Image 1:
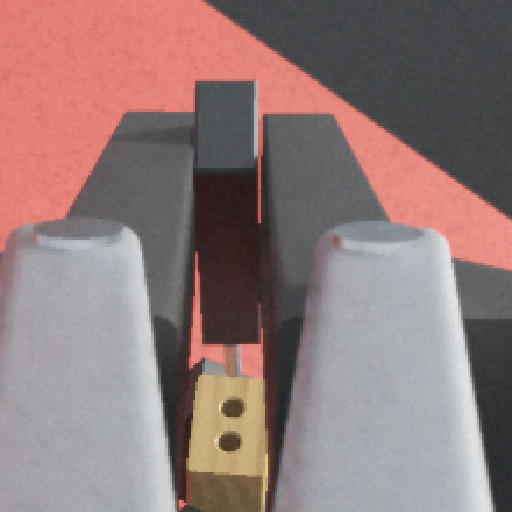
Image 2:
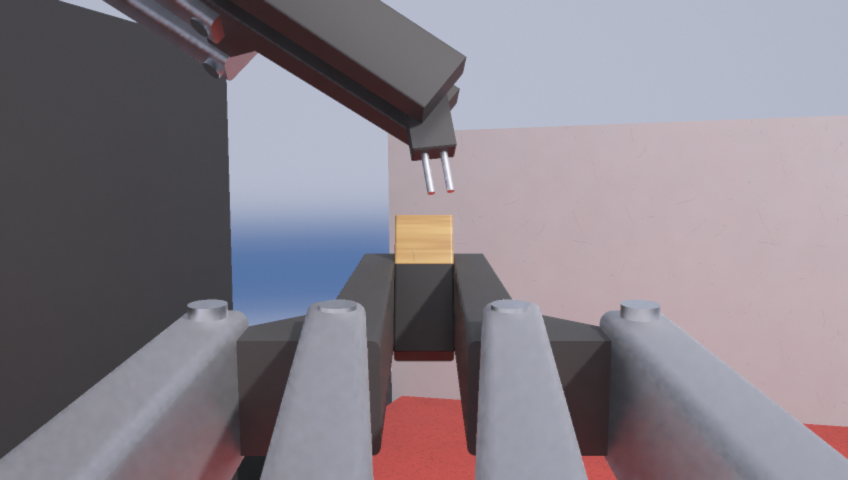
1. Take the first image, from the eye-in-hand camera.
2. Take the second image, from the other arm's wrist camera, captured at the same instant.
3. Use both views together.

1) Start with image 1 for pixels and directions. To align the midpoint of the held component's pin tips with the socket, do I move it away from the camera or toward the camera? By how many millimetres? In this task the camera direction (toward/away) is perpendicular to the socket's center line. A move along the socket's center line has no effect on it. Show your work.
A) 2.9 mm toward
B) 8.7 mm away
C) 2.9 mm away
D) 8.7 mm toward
Image 1: tip at (233, 351), socket at (230, 424)
Image 2: tip at (441, 192), socket at (423, 222)
Let g be the gap along the axis, d the offset away from image 1's camera, and s the offset to the right in image 1
s ≈ 0.1 mm
In image 1 it looks 5.9 mm out along the axis: 0.59 g + 0.81 d = 5.9
In image 2 it looks 5.4 mm out along the axis: 0.91 g - 0.03 d + 0.4 s = 5.4
Solving: g = 6.0 mm, d = 2.9 mm
So: A
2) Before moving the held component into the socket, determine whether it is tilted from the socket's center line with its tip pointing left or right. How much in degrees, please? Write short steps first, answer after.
Tip at (233, 351)
30 mm back along its center line: (226, 141)
If it were straight, that would be at (238, 93)
The difference has a component of 10.4 px left
At about 14.05 px/mm, that's 10.4 / 14.05 = 0.7 mm
Its back end leans asin(0.7 / 30) = 1° that way, so its tip points right
So: 1° right
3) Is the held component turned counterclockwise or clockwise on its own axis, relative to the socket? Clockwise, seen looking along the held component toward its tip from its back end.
Counterclockwise
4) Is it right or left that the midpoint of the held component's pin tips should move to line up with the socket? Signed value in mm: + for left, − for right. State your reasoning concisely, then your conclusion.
Tip at (233, 351), socket at (230, 424)
Gap along the axis ≈ 5.9 mm
Pushed straight in, it lands at (232, 394)
Its miss has a component of 1.6 px right
Scale that way ≈ 11.86 px/mm
Offset = 1.6 / 11.86 = 0.1 mm
So: 0.1
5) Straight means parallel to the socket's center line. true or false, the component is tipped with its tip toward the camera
false
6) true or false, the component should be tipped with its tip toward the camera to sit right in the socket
true
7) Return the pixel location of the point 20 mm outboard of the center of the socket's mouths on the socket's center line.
(233, 269)
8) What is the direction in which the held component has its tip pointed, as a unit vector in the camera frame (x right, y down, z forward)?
[-0.01, 0.60, 0.80]
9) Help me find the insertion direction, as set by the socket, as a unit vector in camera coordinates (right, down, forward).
[-0.03, 0.71, 0.70]
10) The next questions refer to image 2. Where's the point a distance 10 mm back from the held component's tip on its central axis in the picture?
(432, 143)
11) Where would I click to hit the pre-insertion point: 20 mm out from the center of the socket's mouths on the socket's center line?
(423, 123)
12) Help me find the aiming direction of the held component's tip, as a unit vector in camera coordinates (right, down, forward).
[0.15, 0.91, -0.39]
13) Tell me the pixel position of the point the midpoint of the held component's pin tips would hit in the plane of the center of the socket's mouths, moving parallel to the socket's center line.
(441, 222)
